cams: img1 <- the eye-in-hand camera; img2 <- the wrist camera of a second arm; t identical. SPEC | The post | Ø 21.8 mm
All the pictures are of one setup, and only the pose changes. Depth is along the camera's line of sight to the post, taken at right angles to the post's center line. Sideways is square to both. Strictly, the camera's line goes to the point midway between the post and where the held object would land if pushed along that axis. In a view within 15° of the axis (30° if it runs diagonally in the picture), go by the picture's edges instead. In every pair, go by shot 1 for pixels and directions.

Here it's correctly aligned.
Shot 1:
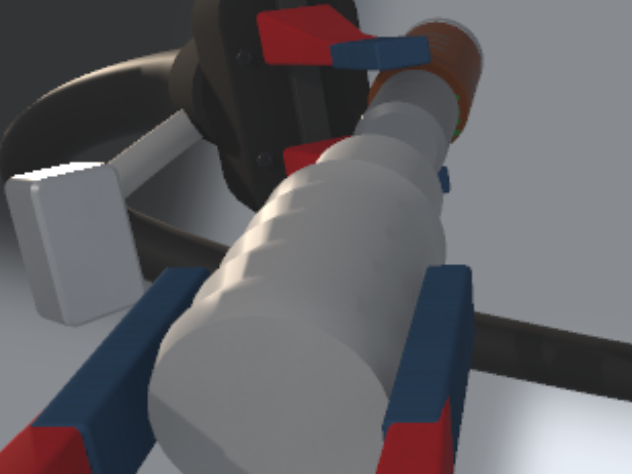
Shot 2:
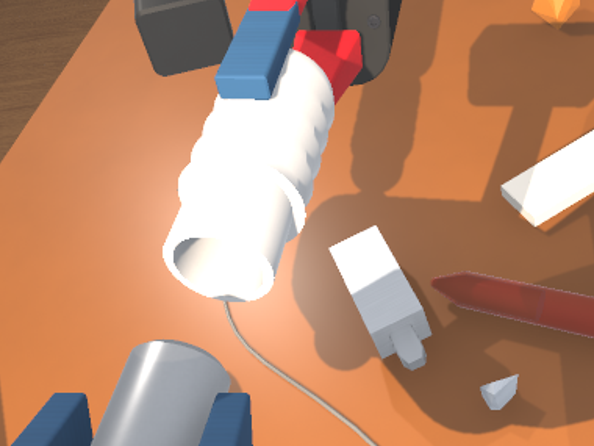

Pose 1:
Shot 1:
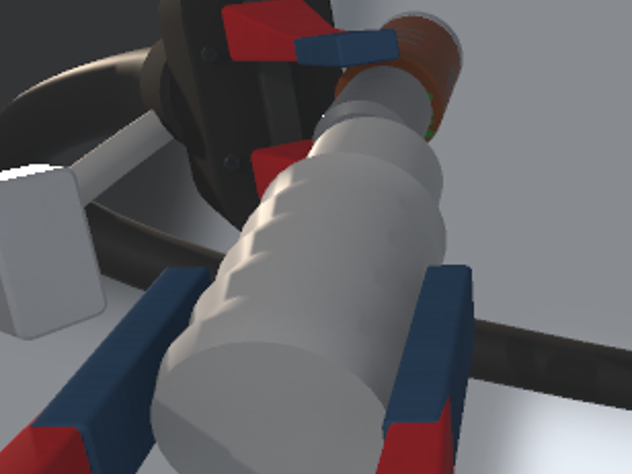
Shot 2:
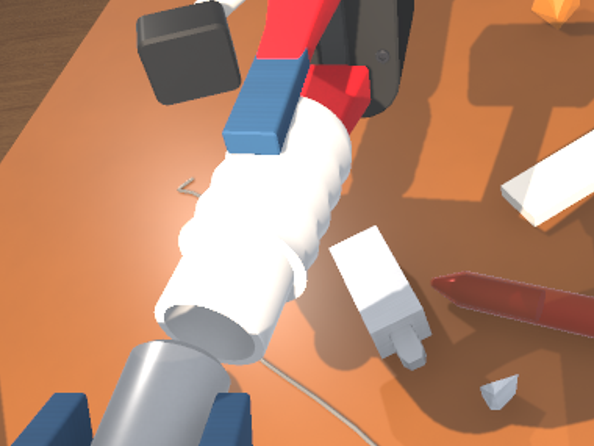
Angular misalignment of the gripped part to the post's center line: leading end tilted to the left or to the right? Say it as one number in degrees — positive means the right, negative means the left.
-3
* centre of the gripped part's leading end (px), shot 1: [375, 177]
